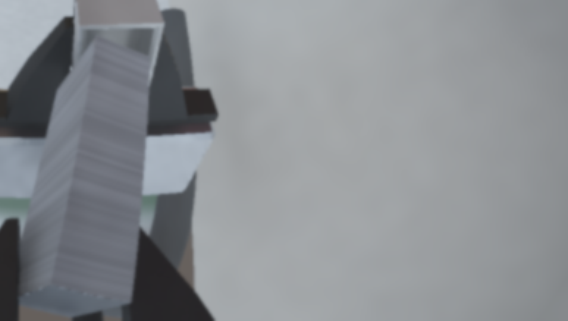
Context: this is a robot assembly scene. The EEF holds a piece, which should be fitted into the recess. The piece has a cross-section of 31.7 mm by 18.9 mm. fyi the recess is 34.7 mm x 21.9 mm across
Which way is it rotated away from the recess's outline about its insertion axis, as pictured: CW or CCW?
CW
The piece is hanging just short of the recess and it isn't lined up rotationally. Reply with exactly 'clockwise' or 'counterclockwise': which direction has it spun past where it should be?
clockwise
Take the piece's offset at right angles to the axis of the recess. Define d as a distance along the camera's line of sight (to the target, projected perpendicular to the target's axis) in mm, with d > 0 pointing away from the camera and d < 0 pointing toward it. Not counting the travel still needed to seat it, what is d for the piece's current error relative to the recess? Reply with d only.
-1.8
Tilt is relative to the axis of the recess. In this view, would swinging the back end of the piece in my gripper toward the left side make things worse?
Yes
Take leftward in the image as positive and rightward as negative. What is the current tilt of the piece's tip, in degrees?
-11°
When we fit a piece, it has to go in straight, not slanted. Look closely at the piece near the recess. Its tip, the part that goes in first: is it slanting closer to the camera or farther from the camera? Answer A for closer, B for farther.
B
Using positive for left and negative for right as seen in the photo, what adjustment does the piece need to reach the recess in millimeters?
-5.3 mm
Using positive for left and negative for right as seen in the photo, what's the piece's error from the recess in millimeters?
+5.3 mm
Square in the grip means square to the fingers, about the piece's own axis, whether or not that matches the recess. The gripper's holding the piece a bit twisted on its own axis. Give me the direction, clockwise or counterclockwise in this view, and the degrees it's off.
Clockwise, 22°
